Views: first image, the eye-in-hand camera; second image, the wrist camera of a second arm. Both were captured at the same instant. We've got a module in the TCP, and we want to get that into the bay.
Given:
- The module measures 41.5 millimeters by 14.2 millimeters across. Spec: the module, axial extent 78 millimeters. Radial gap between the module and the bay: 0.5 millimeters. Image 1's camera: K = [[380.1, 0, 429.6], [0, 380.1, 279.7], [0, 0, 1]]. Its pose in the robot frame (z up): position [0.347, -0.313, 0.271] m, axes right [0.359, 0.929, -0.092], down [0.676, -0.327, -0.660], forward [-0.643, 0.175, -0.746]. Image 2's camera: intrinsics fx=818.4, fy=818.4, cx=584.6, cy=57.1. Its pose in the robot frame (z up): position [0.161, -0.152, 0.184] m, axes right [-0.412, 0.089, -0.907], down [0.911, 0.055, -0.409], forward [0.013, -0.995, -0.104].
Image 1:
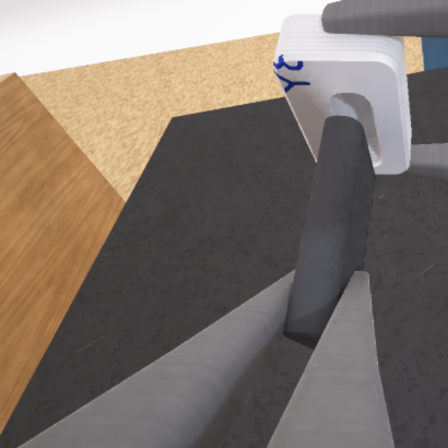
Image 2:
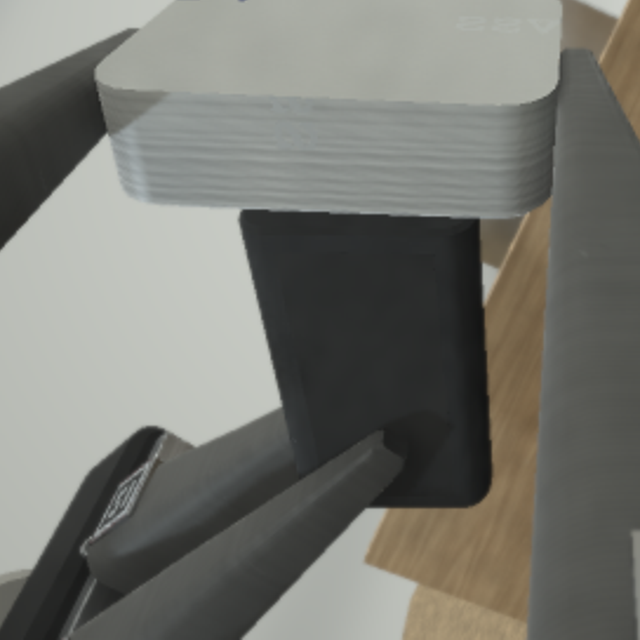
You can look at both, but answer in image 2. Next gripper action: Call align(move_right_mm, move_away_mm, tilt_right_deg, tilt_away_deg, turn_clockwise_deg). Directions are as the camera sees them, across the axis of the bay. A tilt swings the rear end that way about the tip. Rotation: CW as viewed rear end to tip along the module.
align(4.8, -1.4, -2, -2, 0)
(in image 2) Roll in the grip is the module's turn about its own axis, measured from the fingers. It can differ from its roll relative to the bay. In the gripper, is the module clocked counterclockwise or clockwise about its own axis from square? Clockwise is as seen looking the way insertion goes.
Counterclockwise
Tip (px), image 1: [353, 151]
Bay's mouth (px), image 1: [358, 134]
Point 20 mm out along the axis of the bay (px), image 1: [354, 174]
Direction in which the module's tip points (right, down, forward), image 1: [0.08, -0.95, 0.31]
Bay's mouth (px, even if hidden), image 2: [384, 146]
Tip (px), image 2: [360, 204]
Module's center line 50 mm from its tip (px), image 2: [387, 395]
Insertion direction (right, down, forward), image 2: [0.05, -0.90, -0.44]
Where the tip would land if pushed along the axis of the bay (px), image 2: [355, 144]
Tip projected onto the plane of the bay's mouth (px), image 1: [355, 126]
